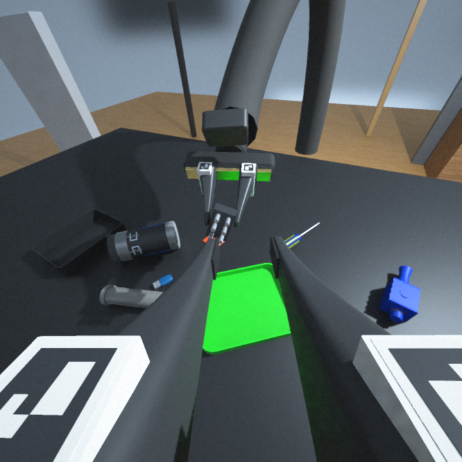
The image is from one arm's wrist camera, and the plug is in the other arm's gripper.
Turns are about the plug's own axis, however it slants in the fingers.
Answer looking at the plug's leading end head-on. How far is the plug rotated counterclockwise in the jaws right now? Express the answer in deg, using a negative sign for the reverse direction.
-18.2

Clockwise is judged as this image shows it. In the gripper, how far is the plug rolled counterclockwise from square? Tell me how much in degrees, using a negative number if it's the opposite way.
-18.2

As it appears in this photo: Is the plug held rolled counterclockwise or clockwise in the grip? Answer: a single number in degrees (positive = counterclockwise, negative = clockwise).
-18.2
